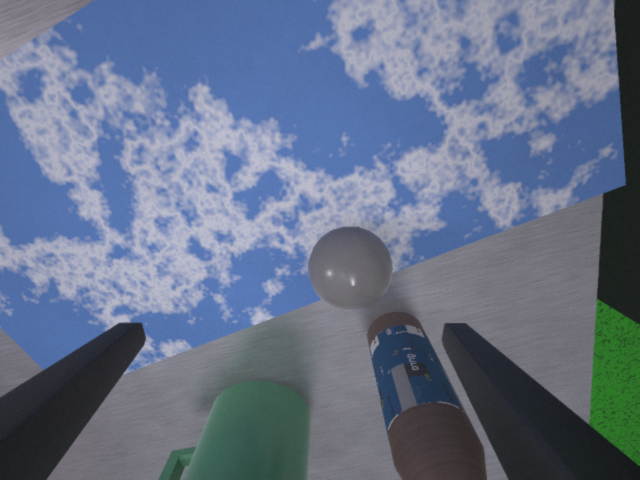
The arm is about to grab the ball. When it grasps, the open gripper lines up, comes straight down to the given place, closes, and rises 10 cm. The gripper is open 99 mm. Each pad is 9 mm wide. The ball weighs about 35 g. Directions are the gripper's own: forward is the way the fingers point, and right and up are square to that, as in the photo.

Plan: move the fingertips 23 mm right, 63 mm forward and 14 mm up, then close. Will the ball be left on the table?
Yes.

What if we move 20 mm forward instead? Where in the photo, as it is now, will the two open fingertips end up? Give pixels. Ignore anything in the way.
(173, 298) and (423, 298)

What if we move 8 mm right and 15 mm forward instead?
(187, 305) and (448, 306)

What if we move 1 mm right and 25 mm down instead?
(162, 386) and (435, 387)

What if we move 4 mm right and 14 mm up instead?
(147, 293) and (463, 294)
